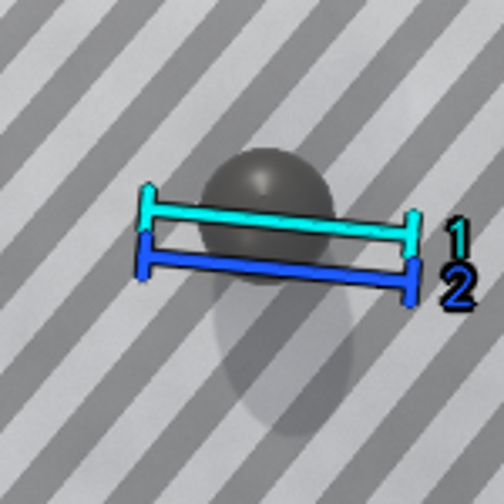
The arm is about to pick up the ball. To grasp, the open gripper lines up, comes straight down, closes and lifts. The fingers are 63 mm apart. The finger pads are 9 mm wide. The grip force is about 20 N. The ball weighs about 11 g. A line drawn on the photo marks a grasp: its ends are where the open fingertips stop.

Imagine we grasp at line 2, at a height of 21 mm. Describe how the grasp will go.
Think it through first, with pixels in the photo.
Open fingertips: (144, 256) and (411, 282)
Way in: clear.
The fingers overlap it by 9 mm from their tips.
They meet a corner or a slope.
That's too steep for friction to hold.
Answer: It slips out as the fingers close.
